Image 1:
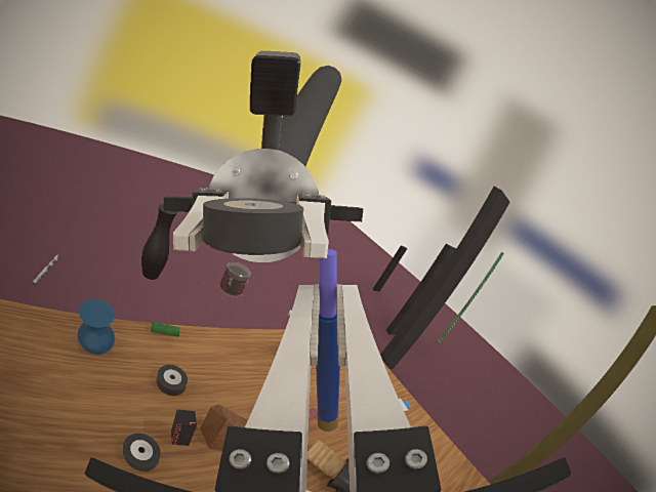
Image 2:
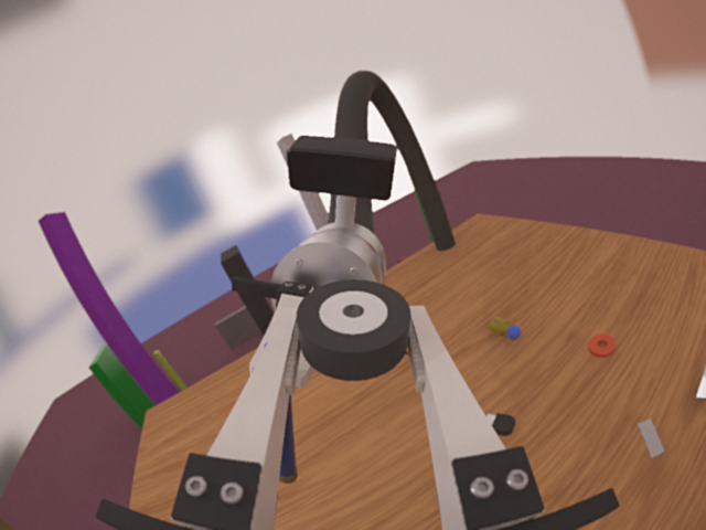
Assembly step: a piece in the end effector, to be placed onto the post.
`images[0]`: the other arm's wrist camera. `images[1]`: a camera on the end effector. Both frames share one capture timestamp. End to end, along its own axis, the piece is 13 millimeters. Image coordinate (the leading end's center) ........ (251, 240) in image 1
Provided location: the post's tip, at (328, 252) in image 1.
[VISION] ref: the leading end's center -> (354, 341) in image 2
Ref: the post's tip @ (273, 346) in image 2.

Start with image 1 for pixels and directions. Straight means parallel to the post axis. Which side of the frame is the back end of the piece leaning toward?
Right
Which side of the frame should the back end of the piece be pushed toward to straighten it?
Left
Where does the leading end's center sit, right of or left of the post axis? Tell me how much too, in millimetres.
27.5 mm left
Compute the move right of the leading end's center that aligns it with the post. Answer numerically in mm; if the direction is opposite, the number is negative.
+27.5
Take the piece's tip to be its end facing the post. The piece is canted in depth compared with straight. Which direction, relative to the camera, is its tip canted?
Toward the camera
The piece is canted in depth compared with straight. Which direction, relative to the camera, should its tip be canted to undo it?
Away from the camera
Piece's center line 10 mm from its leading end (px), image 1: (253, 213)
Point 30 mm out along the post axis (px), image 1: (328, 170)
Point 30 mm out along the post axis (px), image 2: (269, 270)
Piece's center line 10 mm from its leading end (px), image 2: (353, 318)
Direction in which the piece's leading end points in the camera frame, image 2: [0.02, 0.86, 0.50]
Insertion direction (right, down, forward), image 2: [-0.09, 0.89, 0.44]
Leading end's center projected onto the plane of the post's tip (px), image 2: (352, 354)
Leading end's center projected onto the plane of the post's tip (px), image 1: (253, 256)
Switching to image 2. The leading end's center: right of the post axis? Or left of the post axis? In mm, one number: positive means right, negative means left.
+27.4
